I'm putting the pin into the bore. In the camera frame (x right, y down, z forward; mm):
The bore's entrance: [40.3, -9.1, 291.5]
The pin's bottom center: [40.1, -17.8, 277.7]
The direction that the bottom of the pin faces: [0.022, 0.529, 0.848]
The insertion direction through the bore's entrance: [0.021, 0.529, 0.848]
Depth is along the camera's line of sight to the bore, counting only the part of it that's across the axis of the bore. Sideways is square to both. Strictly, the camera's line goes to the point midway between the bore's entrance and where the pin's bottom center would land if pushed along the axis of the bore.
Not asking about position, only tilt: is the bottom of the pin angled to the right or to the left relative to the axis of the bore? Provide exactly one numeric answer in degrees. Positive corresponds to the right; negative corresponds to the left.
0
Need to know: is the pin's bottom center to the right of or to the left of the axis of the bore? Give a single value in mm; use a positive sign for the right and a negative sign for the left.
0.2
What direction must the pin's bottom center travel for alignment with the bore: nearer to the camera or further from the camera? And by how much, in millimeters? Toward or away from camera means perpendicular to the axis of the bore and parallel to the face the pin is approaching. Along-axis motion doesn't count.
0.0 mm
